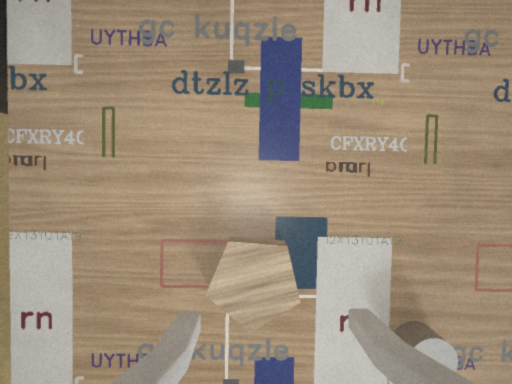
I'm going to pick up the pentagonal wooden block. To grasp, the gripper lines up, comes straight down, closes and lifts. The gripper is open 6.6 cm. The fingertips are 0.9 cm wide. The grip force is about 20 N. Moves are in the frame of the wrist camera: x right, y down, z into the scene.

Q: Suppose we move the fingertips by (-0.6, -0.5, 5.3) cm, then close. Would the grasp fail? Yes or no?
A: No
